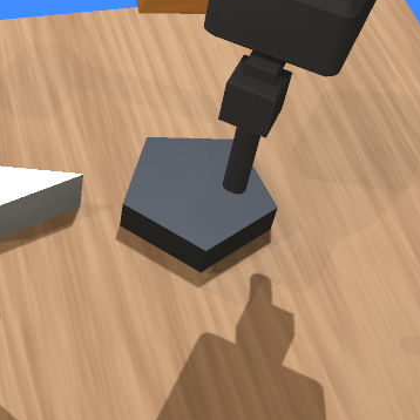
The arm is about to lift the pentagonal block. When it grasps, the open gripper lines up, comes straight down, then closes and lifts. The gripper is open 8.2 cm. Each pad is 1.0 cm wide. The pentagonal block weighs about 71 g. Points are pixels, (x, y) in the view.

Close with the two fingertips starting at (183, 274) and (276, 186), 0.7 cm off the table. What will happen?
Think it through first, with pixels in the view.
Way in: clear.
The fingers overlap it by 1.1 cm from their tips.
Width at the pads: 5.7 cm
Once gripped, the pads press on it about 20° from head-on.
Weight: about 71 g
Center of mass: (195, 197), 2.7 cm horizontally from the middle of where it's gripped
The pads can hold that.
Answer: It's held firmly, and lifts cleanly.
